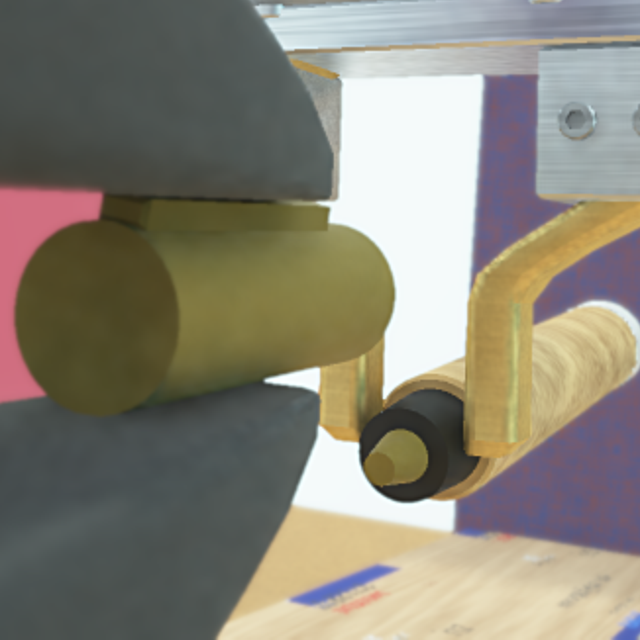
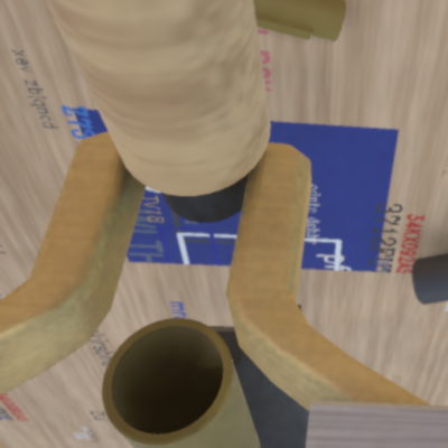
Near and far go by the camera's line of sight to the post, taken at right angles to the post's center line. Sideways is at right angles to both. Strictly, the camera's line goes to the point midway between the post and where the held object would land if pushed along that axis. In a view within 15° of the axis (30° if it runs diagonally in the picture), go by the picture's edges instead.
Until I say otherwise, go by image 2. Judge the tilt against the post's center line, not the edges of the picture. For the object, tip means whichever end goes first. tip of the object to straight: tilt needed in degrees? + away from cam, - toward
-2°
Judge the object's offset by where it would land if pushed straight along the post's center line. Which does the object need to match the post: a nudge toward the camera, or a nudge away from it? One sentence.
It needs a nudge away from the camera.
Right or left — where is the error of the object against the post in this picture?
Left
